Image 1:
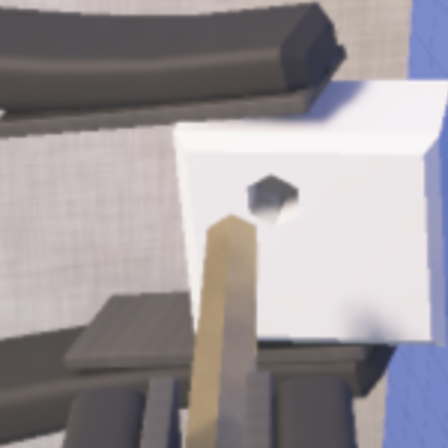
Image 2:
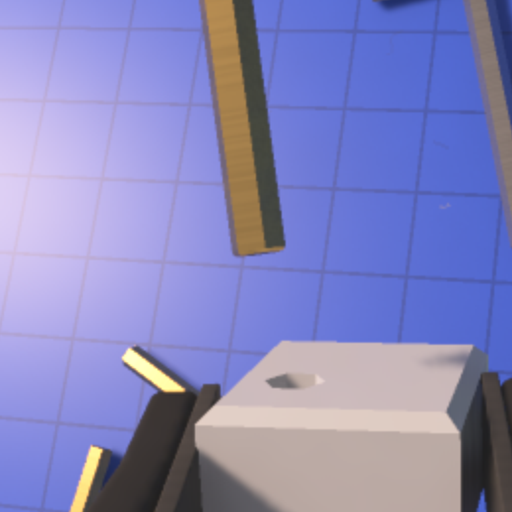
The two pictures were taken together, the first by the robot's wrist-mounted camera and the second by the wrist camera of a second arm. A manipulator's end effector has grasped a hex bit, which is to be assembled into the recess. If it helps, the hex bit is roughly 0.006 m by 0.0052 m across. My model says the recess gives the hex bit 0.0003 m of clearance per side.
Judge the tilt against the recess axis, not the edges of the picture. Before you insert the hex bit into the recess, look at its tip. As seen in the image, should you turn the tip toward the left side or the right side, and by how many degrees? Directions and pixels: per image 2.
The left side, 6 degrees
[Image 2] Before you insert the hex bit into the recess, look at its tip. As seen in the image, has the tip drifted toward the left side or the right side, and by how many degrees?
The right side, 6 degrees
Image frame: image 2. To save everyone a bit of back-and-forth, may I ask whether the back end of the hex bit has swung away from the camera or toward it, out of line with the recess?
Away
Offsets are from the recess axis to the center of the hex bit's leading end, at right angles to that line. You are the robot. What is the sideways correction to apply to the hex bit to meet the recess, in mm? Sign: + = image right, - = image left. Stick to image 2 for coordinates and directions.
+3.3 mm
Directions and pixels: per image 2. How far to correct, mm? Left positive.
-3.3 mm
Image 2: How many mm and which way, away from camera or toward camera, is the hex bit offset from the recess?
0.6 mm toward the camera.
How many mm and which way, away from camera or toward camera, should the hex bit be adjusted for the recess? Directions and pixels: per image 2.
0.6 mm away from the camera.
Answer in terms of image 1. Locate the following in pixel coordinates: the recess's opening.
[273, 200]
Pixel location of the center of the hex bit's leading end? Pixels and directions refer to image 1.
[232, 238]
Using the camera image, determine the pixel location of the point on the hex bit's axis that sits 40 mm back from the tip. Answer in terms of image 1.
[222, 400]
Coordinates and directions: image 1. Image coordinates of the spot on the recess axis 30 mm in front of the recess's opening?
[219, 343]
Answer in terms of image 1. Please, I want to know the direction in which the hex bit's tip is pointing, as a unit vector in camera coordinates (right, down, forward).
[-0.01, -0.29, 0.96]
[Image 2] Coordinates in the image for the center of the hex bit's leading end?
[259, 253]
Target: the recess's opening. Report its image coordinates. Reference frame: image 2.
[294, 380]
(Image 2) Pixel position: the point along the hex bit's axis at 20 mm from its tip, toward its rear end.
[235, 69]
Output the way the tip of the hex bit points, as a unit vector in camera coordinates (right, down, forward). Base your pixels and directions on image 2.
[0.14, 0.99, -0.04]
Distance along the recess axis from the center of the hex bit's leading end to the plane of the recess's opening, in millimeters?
14.4 mm
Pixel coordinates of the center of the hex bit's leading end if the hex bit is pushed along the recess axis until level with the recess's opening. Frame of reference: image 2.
[264, 384]
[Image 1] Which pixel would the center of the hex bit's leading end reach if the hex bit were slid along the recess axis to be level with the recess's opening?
[258, 176]
